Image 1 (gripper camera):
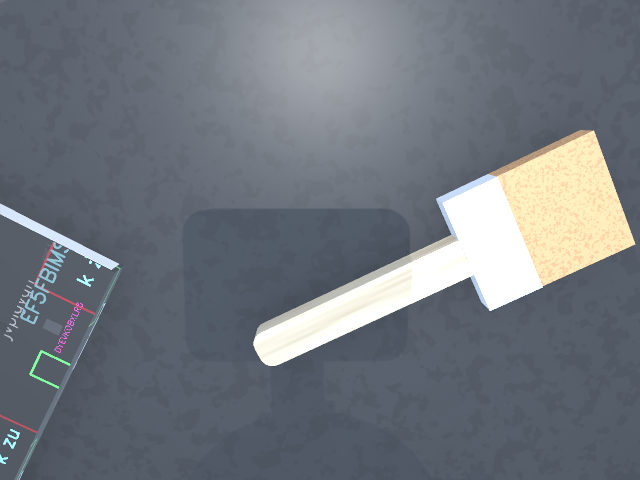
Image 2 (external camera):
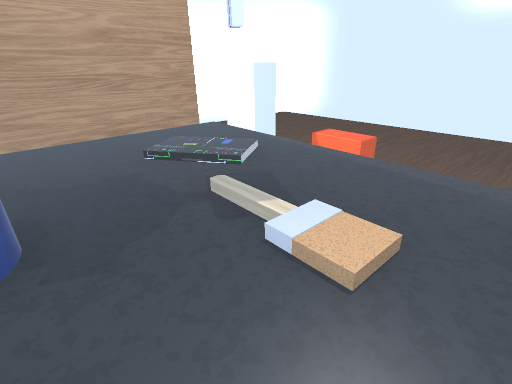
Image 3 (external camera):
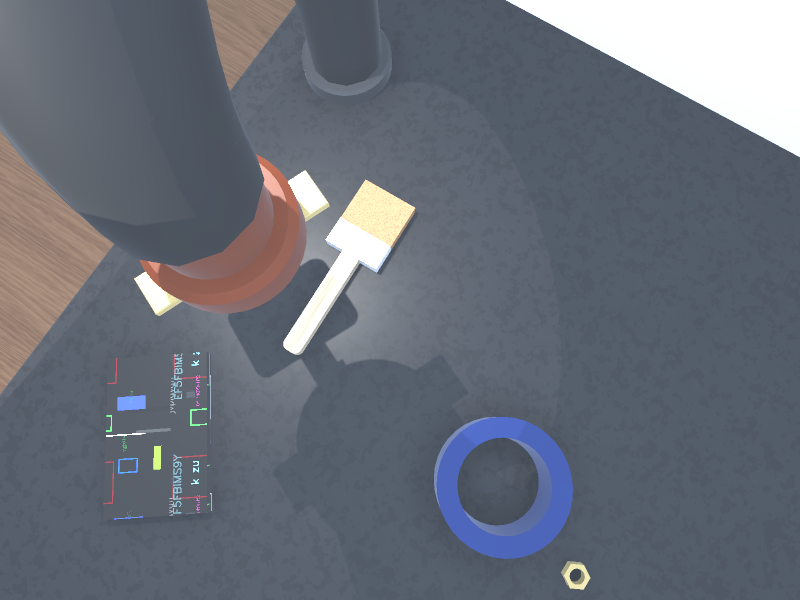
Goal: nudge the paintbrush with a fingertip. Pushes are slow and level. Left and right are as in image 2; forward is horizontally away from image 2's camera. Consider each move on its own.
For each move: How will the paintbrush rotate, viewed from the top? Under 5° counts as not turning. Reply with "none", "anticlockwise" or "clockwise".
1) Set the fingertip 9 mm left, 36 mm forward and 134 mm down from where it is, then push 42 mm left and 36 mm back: anticlockwise
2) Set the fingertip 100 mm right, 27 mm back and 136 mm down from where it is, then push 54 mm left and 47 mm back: clockwise
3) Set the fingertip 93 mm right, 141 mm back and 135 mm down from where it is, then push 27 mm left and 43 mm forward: none
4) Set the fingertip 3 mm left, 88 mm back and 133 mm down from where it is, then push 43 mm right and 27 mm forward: none
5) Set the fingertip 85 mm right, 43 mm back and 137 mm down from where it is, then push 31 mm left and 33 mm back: clockwise
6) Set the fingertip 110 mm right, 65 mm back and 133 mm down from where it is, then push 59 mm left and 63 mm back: clockwise
